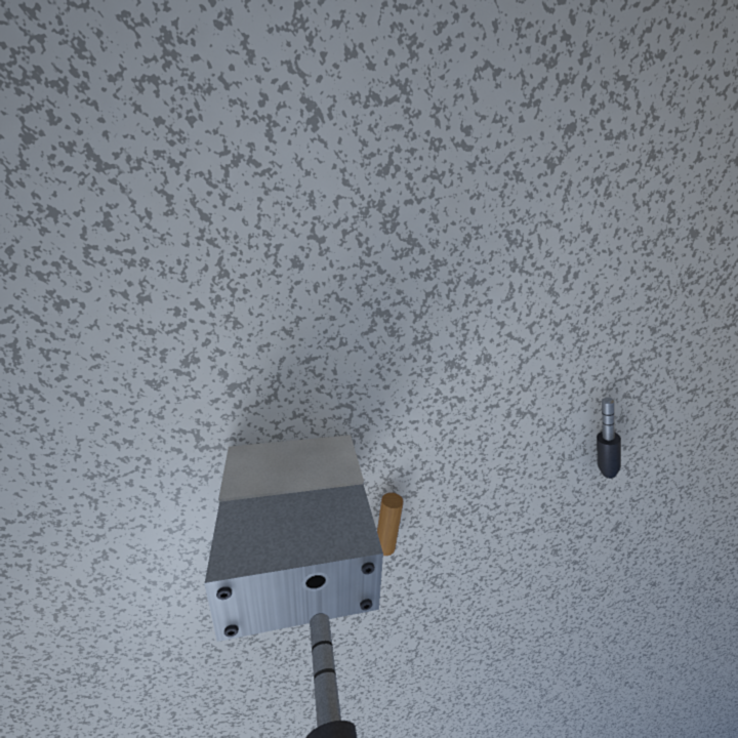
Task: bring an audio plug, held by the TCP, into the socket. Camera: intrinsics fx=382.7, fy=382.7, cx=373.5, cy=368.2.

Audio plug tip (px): (319, 617)
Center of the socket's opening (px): (315, 581)
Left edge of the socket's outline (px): (305, 583)
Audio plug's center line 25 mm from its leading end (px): (328, 711)
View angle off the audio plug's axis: 58.0°
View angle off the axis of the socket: 54.0°
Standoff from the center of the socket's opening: 12.6 mm
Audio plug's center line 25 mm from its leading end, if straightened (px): (328, 711)
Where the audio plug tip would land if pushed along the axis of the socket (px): (315, 581)
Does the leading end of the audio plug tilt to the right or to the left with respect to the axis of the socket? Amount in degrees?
0.0°
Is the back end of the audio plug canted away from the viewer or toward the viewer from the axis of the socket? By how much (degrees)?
0.0°
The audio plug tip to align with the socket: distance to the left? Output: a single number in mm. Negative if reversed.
0.0
